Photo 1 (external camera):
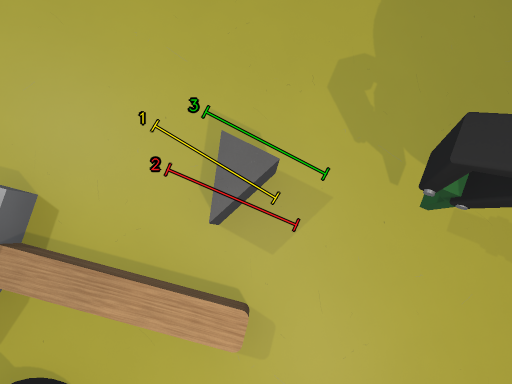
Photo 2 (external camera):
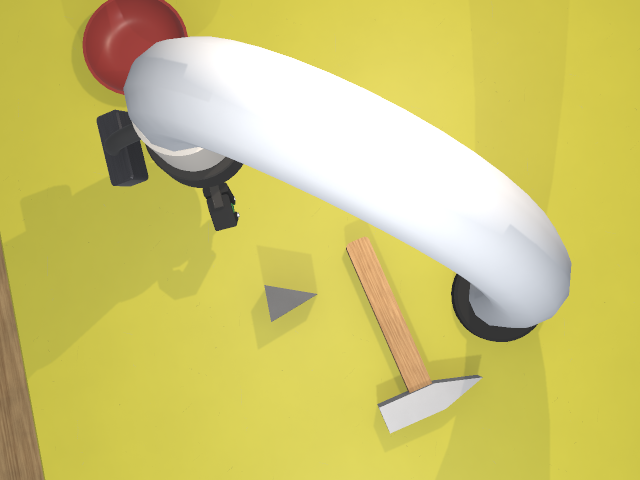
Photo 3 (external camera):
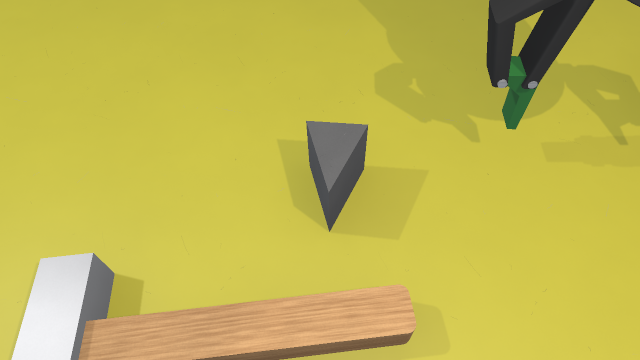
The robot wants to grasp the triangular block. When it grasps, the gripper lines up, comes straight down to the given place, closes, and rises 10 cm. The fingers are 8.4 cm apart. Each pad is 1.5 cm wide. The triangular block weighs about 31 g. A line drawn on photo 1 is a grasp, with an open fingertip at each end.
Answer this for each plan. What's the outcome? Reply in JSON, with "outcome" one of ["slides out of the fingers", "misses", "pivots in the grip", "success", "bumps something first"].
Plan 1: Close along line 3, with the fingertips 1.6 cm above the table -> {"outcome": "misses"}
